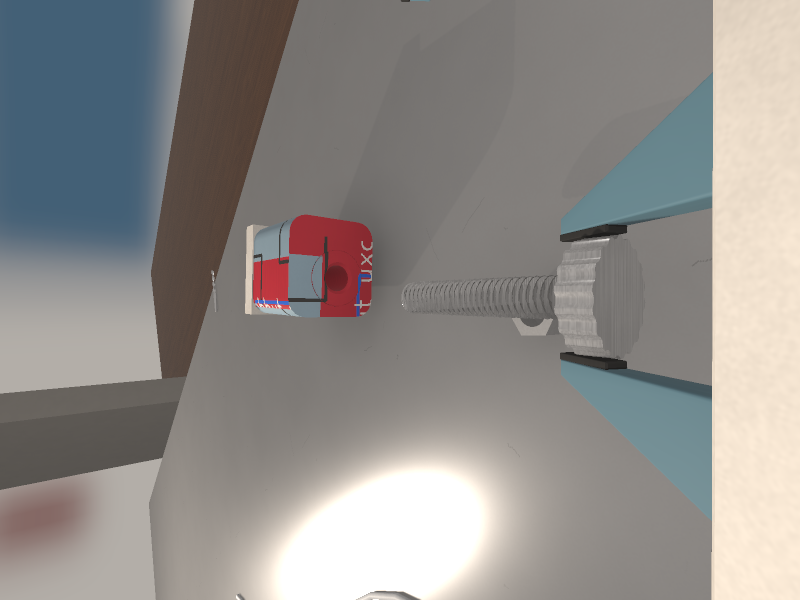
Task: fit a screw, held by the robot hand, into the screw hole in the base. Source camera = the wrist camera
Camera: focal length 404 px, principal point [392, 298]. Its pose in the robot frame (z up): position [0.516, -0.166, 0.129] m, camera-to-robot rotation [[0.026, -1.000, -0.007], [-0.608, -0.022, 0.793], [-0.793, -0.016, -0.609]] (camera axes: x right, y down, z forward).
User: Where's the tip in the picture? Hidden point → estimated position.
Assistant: [412, 297]
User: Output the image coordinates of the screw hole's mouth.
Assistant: [338, 278]
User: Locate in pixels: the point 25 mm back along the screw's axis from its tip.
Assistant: [463, 297]
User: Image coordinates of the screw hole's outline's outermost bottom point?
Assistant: [338, 291]
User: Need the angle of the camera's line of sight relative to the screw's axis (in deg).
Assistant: 42 degrees
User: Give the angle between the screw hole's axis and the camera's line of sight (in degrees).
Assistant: 30 degrees
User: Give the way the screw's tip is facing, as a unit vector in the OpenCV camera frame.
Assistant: [-0.62, 0.00, 0.78]
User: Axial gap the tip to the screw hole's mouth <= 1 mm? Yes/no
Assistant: No
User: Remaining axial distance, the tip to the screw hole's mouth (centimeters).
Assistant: 6.0 cm
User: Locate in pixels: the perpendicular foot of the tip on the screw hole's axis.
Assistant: [418, 273]
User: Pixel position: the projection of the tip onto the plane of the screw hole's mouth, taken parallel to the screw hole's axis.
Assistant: [332, 296]
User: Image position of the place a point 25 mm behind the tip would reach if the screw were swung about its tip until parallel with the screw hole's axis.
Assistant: [462, 298]
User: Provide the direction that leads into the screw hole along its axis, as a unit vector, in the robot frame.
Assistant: [-0.01, 1.00, 0.00]
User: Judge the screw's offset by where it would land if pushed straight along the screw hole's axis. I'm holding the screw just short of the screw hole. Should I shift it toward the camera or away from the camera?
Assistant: I should shift it away from the camera.
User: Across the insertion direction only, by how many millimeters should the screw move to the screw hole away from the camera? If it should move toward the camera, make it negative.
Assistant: +3 mm
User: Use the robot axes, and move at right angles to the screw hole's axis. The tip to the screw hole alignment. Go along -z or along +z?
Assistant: -z
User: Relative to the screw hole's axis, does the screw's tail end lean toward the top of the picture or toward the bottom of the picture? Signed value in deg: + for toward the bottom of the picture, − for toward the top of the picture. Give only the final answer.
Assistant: -1
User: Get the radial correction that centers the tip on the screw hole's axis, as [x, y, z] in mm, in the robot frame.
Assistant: [9.1, 0.1, -2.8]
